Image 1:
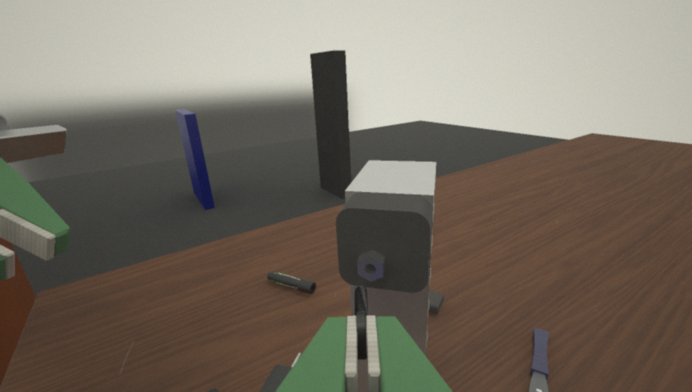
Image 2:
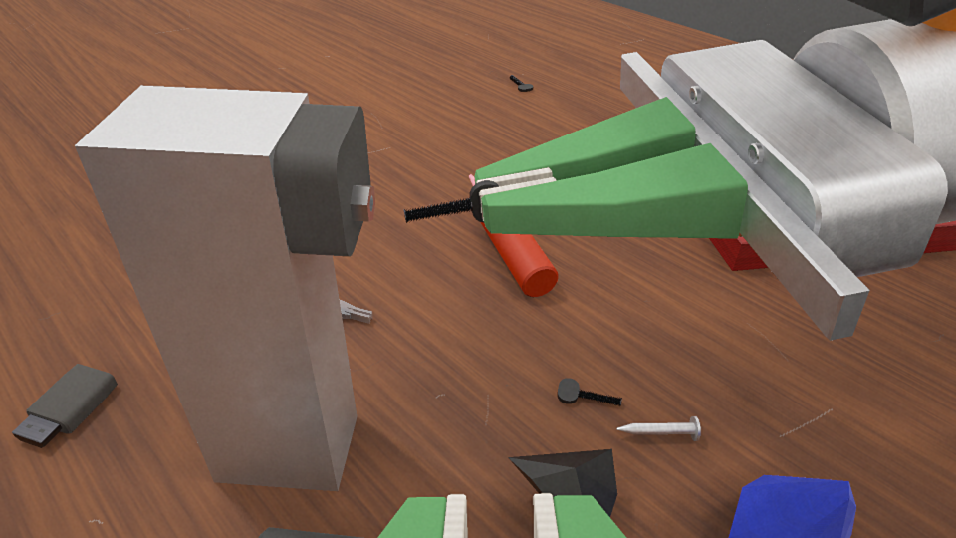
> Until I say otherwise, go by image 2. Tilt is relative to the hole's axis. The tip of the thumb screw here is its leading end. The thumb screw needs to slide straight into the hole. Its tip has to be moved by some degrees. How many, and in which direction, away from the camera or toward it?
7 degrees, away from the camera.

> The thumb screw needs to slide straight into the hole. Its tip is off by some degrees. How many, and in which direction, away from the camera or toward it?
7 degrees, toward the camera.

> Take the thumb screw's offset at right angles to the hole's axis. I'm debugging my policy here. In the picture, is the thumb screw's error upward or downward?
Downward

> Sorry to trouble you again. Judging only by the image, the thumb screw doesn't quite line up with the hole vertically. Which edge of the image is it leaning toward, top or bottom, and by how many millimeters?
Bottom, 2.8 mm

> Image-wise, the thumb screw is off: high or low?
Low

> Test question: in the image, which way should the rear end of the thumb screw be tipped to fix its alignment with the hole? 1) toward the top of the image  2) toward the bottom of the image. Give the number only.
2

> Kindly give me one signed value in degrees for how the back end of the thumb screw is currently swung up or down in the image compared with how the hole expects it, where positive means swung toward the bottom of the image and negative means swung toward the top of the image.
-13°
